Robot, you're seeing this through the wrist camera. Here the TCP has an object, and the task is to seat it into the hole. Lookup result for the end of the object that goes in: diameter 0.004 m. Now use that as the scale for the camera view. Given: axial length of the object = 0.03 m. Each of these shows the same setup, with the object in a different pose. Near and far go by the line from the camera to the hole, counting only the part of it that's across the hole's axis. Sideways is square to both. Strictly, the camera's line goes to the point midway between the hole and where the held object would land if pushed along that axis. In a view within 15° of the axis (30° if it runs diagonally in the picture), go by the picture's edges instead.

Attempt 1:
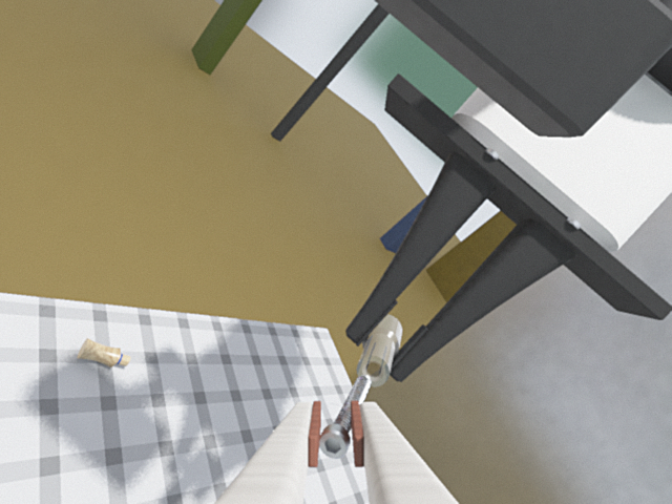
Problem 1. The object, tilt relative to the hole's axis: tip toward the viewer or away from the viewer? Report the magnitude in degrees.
1° away
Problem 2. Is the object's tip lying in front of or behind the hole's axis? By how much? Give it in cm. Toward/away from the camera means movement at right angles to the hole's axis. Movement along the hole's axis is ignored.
0.57 cm in front
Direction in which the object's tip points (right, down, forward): [0.27, -0.13, 0.95]

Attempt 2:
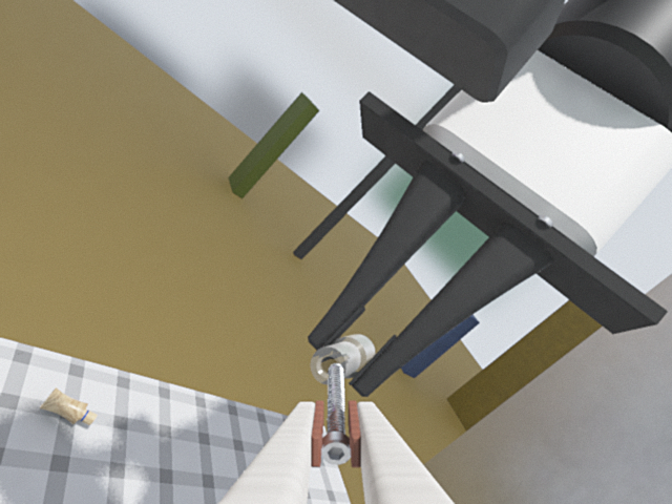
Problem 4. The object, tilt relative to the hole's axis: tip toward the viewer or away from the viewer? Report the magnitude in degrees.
2° away
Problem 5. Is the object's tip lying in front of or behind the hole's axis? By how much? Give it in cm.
0.28 cm in front
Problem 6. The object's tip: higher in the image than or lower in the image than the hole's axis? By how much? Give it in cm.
0.18 cm lower
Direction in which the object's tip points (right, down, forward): [0.00, -0.29, 0.96]

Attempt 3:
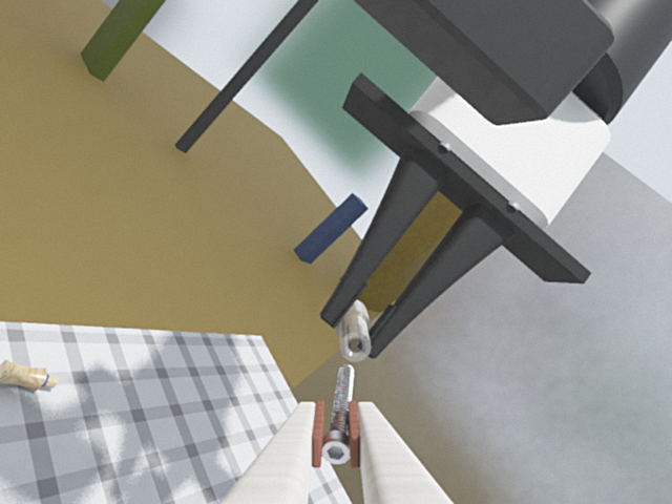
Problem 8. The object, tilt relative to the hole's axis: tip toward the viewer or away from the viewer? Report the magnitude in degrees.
8° toward
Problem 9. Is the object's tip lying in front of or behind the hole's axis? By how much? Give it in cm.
0.40 cm in front
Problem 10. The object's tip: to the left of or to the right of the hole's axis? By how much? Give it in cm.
0.32 cm left
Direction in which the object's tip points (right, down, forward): [0.10, -0.27, 0.96]

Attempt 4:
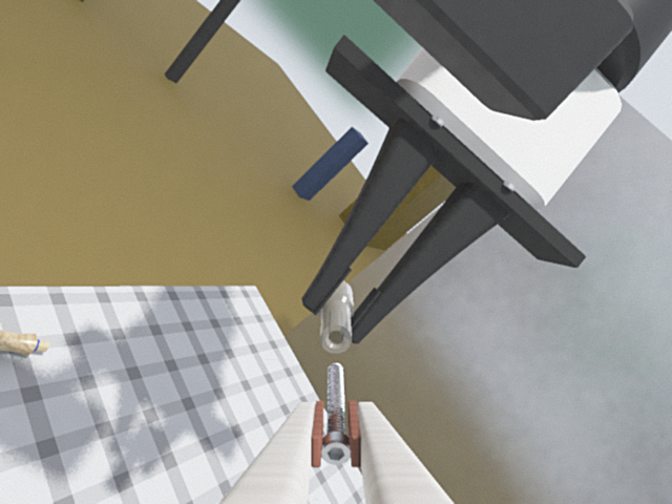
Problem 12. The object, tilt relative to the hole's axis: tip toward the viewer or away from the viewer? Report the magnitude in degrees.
1° toward
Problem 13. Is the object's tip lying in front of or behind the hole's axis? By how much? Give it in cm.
0.41 cm in front
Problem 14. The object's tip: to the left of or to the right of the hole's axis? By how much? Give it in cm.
0.01 cm left
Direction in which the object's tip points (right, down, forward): [0.00, -0.30, 0.96]

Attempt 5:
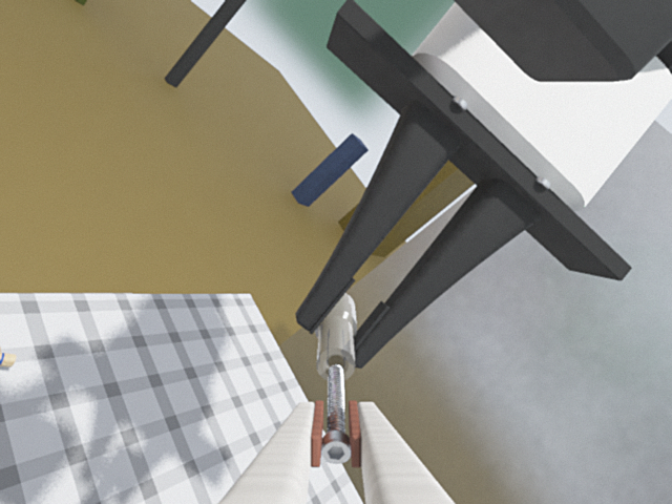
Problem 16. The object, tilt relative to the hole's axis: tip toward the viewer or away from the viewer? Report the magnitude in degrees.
0°
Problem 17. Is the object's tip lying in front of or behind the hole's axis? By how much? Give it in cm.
0.15 cm behind
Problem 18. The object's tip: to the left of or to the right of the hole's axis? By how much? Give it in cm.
0.00 cm
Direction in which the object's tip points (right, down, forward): [0.00, -0.27, 0.96]

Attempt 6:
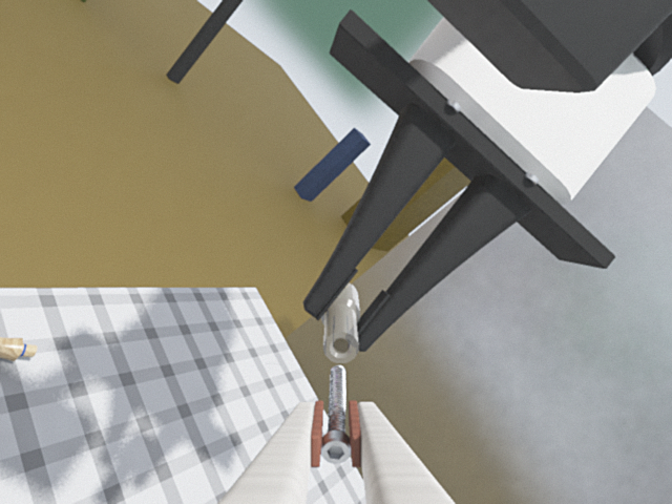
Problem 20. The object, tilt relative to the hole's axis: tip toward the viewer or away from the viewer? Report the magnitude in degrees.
1° away
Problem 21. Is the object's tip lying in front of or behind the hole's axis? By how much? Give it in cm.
0.08 cm behind
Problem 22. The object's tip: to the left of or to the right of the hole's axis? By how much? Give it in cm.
0.09 cm left
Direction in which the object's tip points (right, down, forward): [0.02, -0.26, 0.96]

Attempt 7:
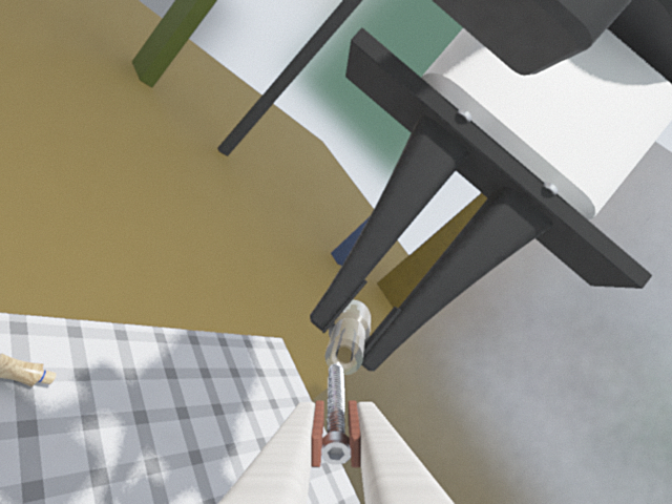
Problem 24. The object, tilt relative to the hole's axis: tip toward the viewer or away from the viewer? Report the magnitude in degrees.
8° toward
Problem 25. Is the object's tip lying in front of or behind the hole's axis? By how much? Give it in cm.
0.29 cm behind
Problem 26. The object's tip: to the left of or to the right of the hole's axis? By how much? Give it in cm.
0.13 cm left
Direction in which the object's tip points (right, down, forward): [0.00, -0.29, 0.96]

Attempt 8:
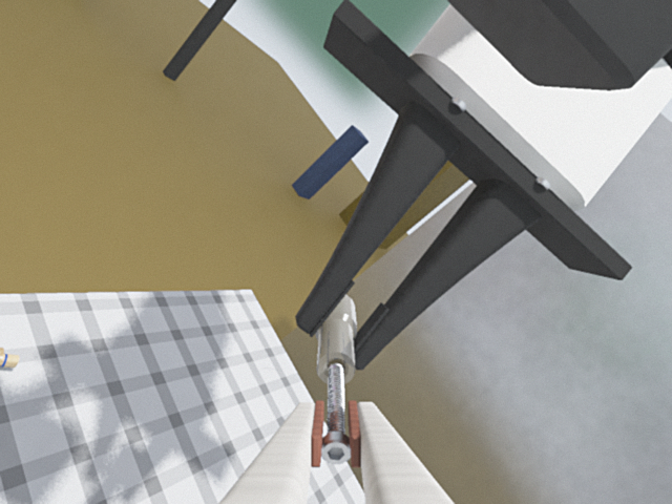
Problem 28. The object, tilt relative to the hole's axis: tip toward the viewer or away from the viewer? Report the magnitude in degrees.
0°
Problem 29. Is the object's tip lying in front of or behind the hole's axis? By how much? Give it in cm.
0.00 cm
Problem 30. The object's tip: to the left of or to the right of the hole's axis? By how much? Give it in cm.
0.00 cm
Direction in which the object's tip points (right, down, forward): [0.00, -0.29, 0.96]
